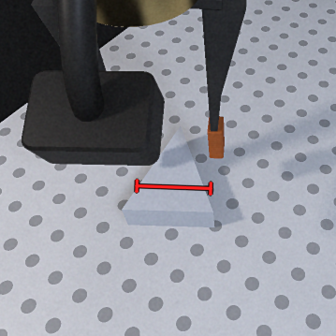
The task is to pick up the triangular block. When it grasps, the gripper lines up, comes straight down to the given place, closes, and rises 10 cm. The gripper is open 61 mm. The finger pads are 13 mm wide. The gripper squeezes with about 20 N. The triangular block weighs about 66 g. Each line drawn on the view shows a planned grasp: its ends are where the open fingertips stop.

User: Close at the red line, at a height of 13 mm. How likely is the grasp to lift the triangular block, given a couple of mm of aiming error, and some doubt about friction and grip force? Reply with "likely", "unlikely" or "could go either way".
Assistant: likely
